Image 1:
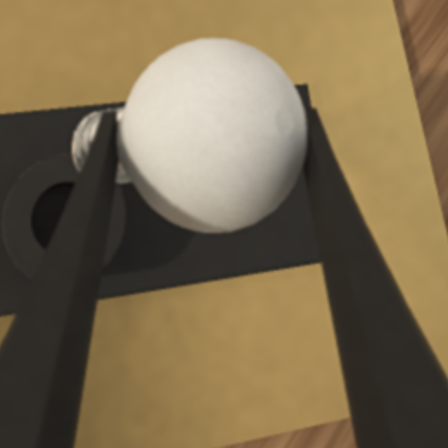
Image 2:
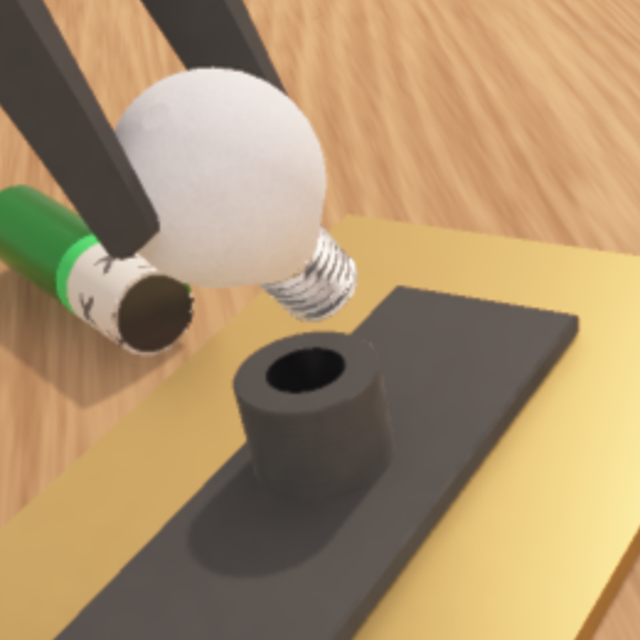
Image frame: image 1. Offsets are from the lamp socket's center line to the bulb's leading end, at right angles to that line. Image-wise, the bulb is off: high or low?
High
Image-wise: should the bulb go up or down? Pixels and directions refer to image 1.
Down
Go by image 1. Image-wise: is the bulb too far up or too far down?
Too far up
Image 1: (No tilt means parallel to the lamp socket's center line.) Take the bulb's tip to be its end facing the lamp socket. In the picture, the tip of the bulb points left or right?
left
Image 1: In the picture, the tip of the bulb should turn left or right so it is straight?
right
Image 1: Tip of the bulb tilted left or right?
Left
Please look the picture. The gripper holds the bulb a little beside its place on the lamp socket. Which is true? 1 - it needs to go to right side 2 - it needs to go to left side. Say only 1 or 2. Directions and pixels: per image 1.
2
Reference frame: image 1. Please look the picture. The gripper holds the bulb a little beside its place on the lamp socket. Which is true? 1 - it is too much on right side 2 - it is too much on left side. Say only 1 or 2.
1
